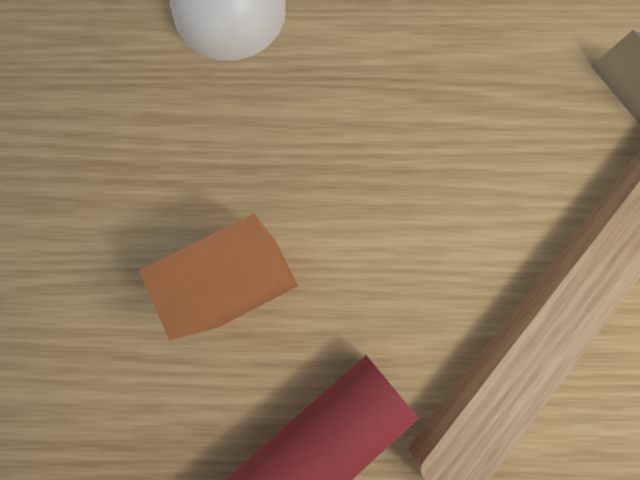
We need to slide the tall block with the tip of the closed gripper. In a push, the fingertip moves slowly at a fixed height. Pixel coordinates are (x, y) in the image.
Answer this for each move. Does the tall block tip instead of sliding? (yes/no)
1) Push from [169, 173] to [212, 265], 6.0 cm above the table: yes
